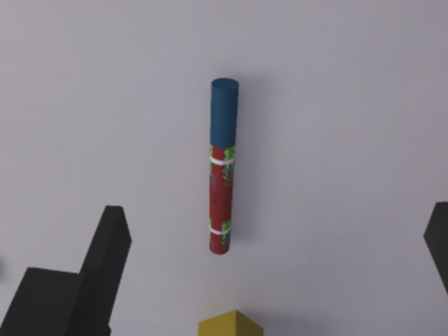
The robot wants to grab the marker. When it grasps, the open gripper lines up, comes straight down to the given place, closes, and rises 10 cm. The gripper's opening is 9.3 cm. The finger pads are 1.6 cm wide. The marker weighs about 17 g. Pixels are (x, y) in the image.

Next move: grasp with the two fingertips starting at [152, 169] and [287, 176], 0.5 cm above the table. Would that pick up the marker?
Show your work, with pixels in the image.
Way in: clear.
The fingers overlap it by 1.1 cm from their tips.
Width at the pads: 1.5 cm
Once gripped, the pads press on it head-on.
Weight: about 17 g
Center of mass: [221, 177], 0.2 cm horizontally from the middle of where it's gripped
The pads can hold that.
Answer: Yes.
